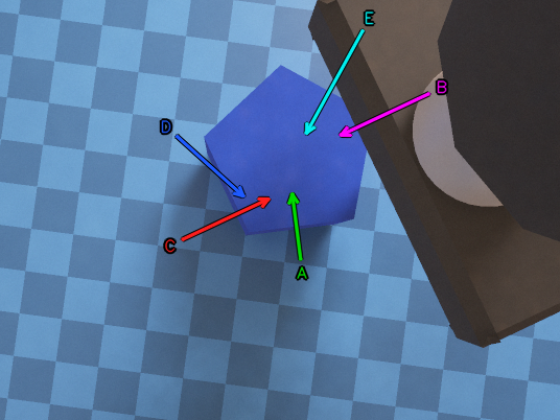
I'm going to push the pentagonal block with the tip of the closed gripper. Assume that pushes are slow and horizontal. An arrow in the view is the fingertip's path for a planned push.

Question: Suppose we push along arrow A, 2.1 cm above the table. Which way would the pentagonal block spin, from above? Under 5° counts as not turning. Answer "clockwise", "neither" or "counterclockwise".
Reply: neither
